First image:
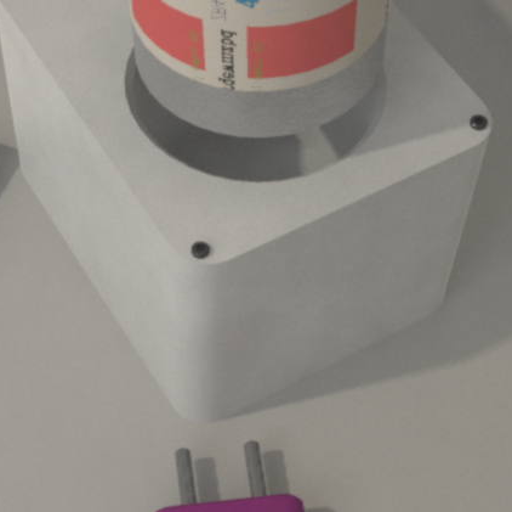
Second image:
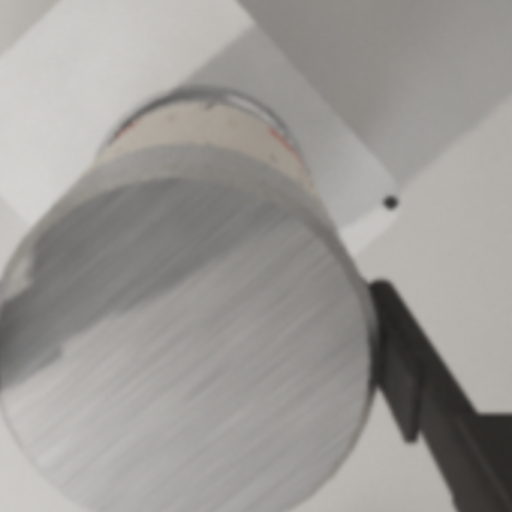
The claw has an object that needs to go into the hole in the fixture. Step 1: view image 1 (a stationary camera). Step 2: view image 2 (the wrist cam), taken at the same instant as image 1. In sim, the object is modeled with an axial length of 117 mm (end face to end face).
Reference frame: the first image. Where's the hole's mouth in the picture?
(255, 80)
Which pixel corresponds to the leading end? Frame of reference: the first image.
(259, 49)
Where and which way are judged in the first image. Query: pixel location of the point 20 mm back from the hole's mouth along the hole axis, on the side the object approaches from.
(259, 23)
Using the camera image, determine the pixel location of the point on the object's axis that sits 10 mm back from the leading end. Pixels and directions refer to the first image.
(259, 20)
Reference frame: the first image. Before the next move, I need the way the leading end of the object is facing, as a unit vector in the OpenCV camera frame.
[0.03, 0.56, 0.83]
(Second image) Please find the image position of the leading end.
(201, 203)
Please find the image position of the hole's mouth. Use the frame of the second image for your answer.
(199, 195)
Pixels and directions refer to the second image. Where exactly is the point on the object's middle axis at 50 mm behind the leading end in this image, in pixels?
(195, 248)
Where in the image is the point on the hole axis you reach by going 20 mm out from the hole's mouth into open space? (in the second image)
(200, 210)
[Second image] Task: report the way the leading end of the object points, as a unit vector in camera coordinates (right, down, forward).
[0.09, -0.15, 0.98]
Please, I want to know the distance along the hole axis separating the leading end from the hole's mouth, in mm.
11 mm
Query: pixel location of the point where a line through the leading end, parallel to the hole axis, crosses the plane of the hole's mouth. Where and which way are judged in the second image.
(200, 195)
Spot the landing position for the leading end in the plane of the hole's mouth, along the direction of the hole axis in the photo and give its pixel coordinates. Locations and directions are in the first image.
(257, 80)
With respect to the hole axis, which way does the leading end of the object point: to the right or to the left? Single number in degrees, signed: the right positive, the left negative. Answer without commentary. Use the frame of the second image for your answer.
+3
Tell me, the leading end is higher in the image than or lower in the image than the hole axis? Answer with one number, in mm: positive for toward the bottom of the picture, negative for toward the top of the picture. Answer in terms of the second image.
0
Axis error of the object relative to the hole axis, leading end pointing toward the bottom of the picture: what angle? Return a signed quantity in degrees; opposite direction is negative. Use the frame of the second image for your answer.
0
